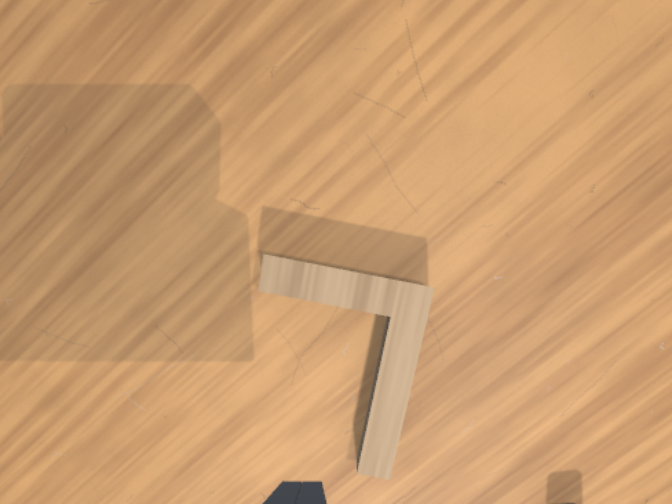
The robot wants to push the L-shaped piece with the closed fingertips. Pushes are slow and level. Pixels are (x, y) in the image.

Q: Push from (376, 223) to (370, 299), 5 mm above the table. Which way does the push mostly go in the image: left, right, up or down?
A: down

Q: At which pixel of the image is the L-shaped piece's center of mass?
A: (367, 344)

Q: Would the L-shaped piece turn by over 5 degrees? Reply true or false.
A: false
